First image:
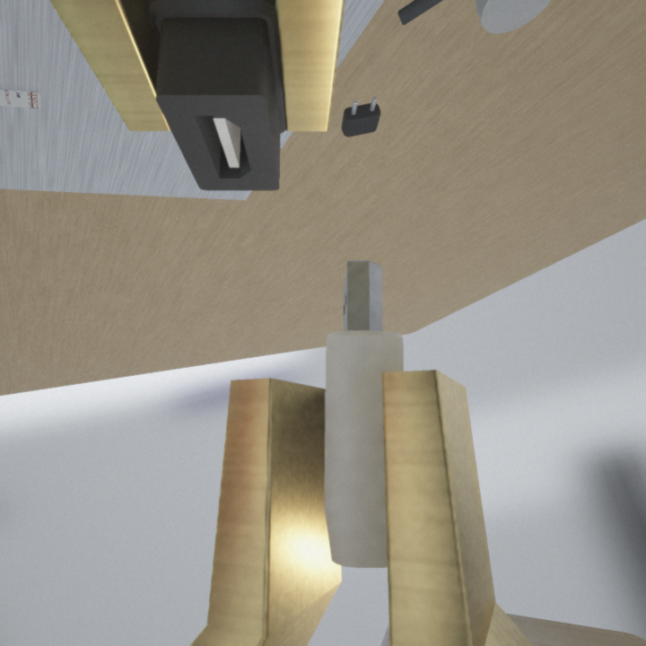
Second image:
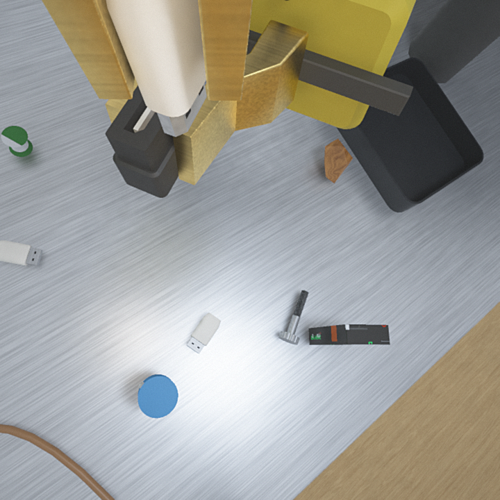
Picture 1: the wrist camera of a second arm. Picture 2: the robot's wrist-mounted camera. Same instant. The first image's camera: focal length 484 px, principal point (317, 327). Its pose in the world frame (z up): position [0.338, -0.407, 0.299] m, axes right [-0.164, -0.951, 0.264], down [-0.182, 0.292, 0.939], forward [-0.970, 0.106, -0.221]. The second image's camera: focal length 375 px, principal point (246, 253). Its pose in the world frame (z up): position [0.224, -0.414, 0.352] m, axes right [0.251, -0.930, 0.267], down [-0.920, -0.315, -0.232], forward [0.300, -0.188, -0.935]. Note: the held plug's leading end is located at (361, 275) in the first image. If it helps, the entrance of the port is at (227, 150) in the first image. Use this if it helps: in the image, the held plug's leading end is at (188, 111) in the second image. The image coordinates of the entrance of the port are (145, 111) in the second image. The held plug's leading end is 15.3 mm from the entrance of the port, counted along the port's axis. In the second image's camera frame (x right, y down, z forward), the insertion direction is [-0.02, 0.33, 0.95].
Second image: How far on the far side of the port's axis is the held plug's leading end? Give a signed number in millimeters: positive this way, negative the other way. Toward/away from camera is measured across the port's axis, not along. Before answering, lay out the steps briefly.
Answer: The second image: tip at (188, 111), port at (145, 111)
The first image: tip at (361, 275), port at (227, 150)
Let g be the gap along the axis, d the offset away from the second image's camera, and s the offset to the right in the second image
s ≈ 10.0 mm
In the second image it looks -2.3 mm out along the axis: 0.66 g + 0.75 d - 0.05 s = -2.3
In the first image it looks 14.1 mm out along the axis: 0.85 g - 0.32 d - 0.41 s = 14.1
Solving: g = 15.4 mm, d = -16.0 mm
So: -16.0
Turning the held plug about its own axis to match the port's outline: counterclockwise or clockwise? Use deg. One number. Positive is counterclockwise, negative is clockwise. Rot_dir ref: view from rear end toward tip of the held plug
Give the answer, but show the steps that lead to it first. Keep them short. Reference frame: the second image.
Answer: Across its tip, its midline runs from (178, 108) to (197, 114)
Matched to the port, that would run from (179, 107) to (197, 114)
So it's rolled about 1° counterclockwise
So: -1
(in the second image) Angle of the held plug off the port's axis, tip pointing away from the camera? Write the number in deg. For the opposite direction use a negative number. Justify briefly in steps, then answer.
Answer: If it were straight, the held plug would be seen about 40° from end-on
It's seen about 39° from end-on
Its rear end leans 40 - 39 = 1° toward the camera, so its tip points away from the camera
So: 1
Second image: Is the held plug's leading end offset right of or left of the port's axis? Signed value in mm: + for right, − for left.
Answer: 10.0
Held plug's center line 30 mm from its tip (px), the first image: (361, 504)
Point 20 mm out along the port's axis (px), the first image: (220, 297)
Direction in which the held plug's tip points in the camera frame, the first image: [0.01, -0.99, 0.16]
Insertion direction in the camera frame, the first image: [0.00, -0.98, 0.20]
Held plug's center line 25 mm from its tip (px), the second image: (162, 5)
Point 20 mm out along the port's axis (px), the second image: (123, 48)
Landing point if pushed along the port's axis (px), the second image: (195, 152)
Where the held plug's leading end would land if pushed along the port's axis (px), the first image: (359, 172)
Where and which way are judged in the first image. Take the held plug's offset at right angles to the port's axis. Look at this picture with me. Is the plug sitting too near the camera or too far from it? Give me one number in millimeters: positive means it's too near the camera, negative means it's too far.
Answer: -4.7 mm
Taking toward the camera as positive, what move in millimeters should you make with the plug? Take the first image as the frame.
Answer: 4.7 mm
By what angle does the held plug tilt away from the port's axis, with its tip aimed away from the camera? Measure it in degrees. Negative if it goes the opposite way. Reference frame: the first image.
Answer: -2
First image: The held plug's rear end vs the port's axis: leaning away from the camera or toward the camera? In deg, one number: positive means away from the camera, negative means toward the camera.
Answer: 2
